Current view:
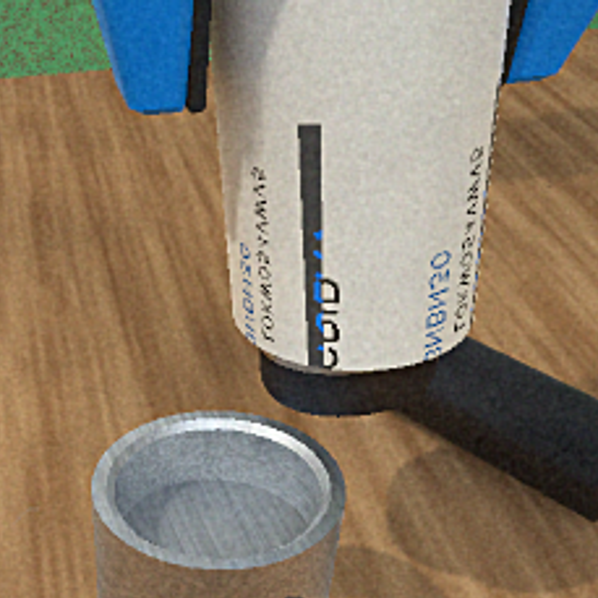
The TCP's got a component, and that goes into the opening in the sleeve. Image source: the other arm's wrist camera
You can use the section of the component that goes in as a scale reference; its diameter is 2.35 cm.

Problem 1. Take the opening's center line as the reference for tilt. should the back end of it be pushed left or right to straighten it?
right

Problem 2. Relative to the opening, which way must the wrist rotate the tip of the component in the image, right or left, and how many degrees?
Left, 7.4 degrees

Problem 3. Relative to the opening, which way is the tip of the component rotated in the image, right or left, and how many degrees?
Right, 7.4 degrees

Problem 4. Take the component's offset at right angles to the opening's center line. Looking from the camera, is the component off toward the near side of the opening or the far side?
Far side

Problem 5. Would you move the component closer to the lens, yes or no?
Yes

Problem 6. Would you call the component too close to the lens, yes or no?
No

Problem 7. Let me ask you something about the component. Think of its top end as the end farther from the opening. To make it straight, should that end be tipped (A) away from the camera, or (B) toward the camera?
B

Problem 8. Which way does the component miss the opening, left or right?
right

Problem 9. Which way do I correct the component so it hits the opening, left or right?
left
